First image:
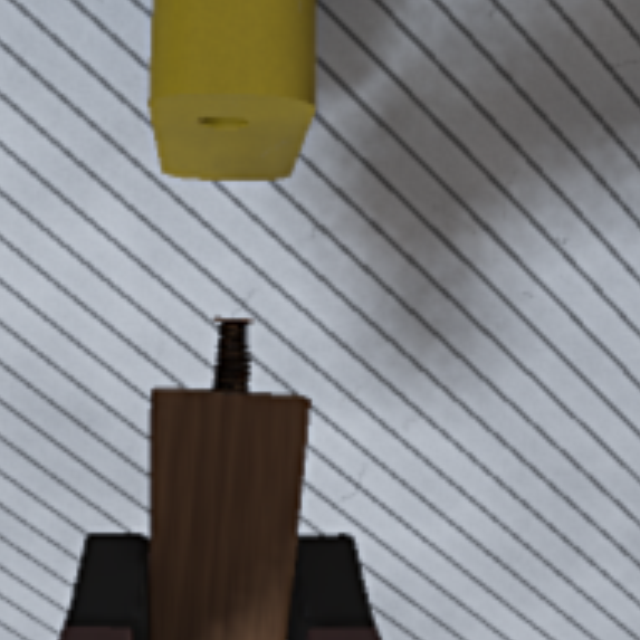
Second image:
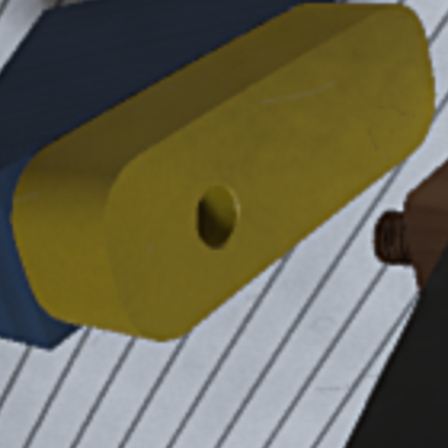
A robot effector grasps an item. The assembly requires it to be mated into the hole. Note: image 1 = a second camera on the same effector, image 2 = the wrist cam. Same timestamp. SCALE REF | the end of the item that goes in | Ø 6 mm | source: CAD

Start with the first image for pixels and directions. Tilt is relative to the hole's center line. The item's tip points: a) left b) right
b
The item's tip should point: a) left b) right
a
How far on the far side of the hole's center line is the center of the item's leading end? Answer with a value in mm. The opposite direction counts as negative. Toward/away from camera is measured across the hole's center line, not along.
-3.7
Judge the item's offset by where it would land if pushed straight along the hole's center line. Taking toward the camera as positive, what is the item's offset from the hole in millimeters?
3.7 mm
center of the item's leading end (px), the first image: (234, 318)
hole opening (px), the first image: (223, 123)
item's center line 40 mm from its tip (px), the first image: (218, 603)
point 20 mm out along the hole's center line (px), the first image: (219, 261)
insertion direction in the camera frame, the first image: [0.02, -0.99, 0.11]
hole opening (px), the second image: (218, 216)
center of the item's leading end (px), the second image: (385, 236)
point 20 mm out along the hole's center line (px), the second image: (347, 231)
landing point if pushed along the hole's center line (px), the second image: (194, 214)
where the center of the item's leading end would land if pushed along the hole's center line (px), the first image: (239, 118)
